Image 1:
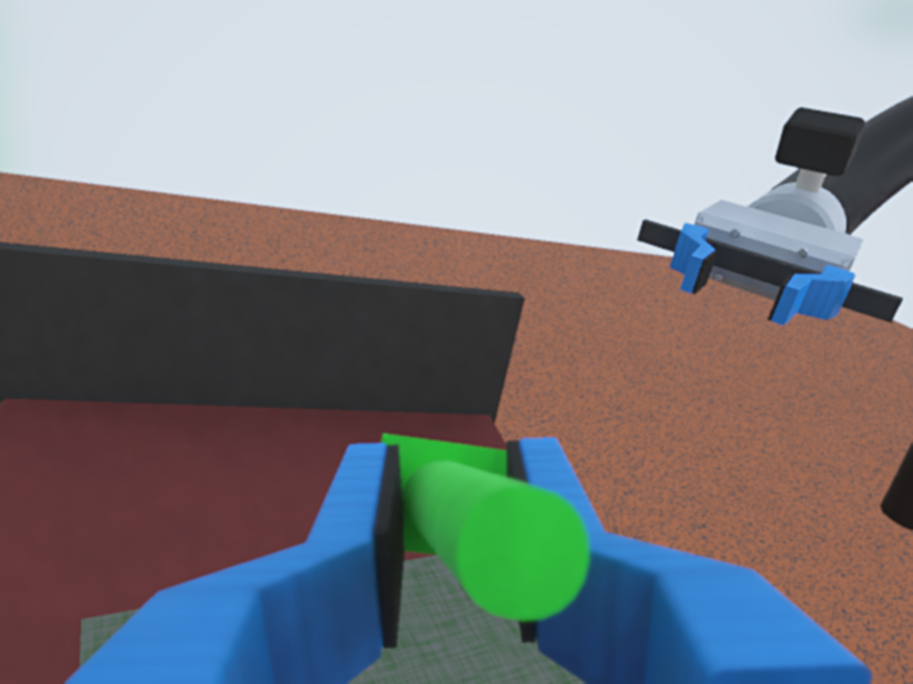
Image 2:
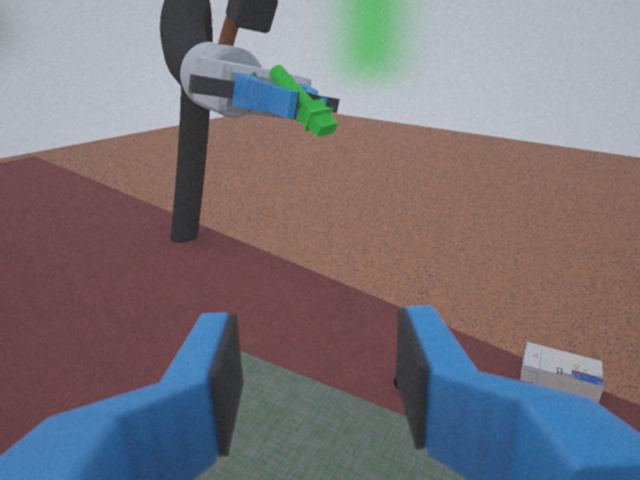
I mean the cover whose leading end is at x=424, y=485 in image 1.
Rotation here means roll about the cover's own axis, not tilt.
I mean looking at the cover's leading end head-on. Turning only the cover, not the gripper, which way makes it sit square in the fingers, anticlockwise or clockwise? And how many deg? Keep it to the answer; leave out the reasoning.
clockwise, 10°
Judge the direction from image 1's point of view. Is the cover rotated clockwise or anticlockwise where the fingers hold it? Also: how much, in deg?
clockwise, 10°
